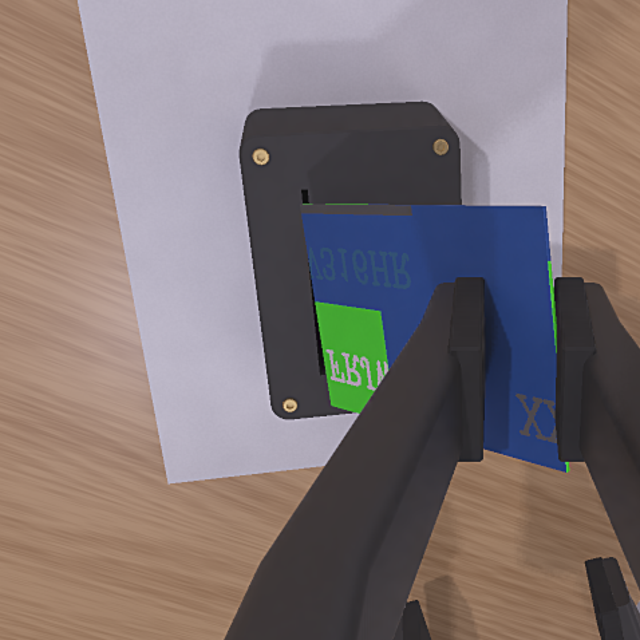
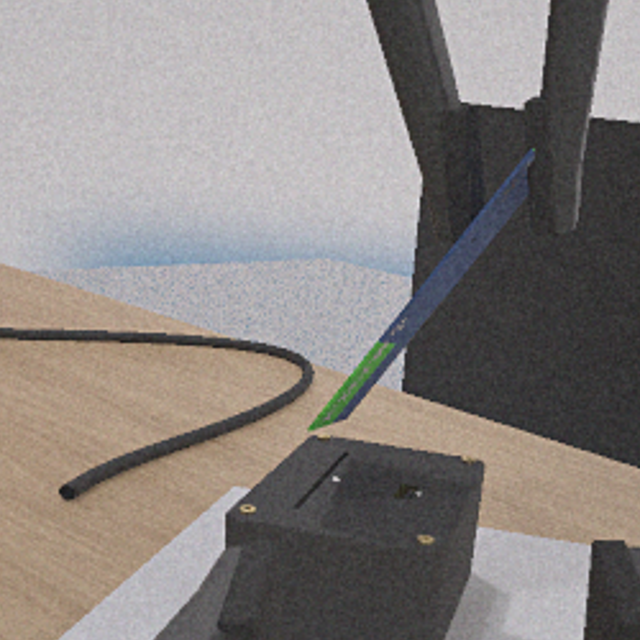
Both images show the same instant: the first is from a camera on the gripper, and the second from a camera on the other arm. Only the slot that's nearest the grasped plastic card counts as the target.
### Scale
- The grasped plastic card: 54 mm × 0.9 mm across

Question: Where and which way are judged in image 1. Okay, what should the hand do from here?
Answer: Tilt the grasped plastic card's rear end 32° to the left and 14° further from the camera, pivoting on its tip. Then slide it straight in.
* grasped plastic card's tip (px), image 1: [317, 307]
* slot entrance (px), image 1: [314, 286]
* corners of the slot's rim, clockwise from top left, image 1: [301, 192], [307, 191], [325, 372], [319, 373]
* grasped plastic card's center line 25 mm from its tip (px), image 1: [373, 316]
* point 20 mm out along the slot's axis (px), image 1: [316, 313]
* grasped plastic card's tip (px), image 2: [328, 424]
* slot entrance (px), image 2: [323, 478]
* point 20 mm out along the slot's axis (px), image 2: [327, 409]
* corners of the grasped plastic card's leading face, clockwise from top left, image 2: [307, 429], [343, 417], [345, 419], [310, 432]
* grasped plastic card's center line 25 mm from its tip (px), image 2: [384, 353]
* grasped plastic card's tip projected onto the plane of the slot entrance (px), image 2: [324, 478]
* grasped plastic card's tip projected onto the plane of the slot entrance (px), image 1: [315, 286]
